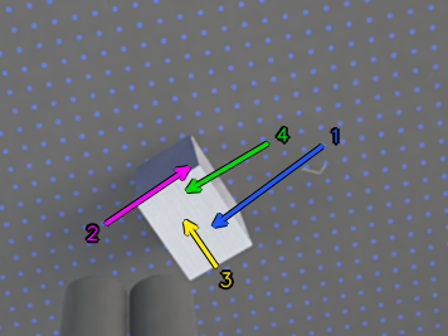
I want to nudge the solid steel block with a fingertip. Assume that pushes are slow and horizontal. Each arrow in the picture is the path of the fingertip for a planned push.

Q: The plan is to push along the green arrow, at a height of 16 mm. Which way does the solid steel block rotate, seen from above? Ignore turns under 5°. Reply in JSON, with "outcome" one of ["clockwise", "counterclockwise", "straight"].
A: {"outcome": "counterclockwise"}
